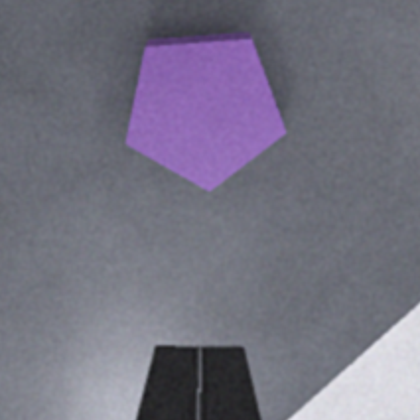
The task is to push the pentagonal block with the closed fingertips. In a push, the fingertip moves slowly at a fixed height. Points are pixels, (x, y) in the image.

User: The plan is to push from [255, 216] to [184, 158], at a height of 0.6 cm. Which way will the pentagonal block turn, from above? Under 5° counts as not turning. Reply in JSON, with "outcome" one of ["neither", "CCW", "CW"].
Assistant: {"outcome": "CW"}
